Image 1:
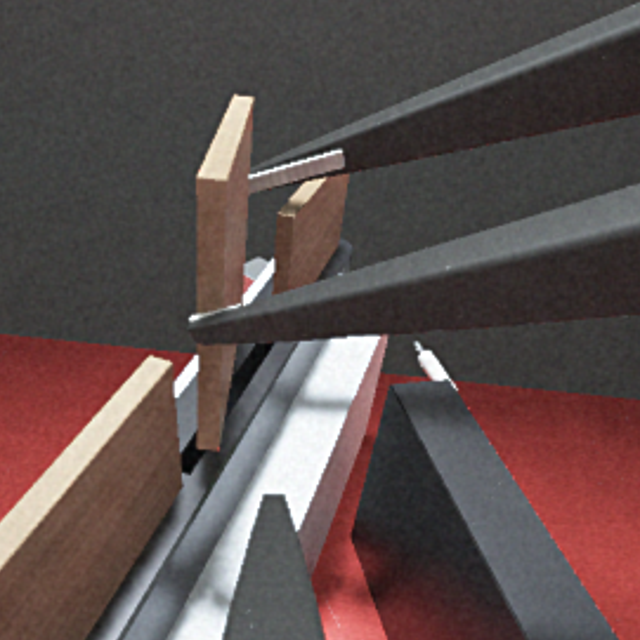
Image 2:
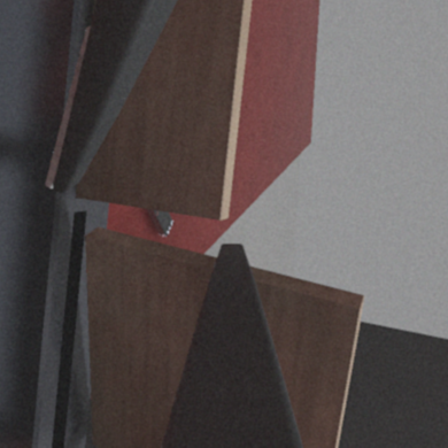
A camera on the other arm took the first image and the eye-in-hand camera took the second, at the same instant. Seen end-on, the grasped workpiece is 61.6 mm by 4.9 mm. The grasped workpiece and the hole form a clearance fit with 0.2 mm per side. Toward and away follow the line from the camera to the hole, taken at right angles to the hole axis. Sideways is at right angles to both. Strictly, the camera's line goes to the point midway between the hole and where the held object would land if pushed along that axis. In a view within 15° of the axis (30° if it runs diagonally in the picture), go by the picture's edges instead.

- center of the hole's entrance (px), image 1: [233, 392]
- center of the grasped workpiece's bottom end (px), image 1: [223, 371]
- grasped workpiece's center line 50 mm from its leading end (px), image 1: [229, 183]
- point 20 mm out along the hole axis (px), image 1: [233, 332]
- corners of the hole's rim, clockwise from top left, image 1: [265, 329], [281, 333], [190, 475], [169, 468]
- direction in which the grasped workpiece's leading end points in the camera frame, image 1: [-0.08, 0.77, 0.63]
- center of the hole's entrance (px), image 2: [68, 337]
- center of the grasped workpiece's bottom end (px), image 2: [94, 342]
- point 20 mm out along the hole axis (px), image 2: [141, 356]
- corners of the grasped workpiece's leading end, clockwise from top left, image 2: [84, 235], [97, 226], [102, 431], [92, 444]
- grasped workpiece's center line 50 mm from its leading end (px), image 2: [290, 409]
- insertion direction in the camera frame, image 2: [-0.94, -0.12, 0.32]
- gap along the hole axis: 5.2 mm
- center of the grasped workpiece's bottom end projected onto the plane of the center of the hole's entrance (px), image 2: [76, 338]
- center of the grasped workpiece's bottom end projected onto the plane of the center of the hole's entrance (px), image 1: [223, 385]
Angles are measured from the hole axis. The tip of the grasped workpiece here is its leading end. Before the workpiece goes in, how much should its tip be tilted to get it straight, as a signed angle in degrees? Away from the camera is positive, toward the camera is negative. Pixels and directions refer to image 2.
+2°
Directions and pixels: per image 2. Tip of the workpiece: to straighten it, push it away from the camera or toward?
Away
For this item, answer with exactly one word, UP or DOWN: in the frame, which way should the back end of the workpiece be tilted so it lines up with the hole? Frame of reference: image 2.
UP
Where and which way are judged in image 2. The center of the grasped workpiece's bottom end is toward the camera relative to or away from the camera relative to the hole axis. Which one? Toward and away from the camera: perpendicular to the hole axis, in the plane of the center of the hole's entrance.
away
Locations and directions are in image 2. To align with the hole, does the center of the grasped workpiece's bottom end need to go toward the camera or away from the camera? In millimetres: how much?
toward, 3.7 mm
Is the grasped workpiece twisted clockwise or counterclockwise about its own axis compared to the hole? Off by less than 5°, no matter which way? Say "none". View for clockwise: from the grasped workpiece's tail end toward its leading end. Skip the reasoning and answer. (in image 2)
counterclockwise
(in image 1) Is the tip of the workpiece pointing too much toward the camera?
Yes
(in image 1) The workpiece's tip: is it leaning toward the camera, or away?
toward
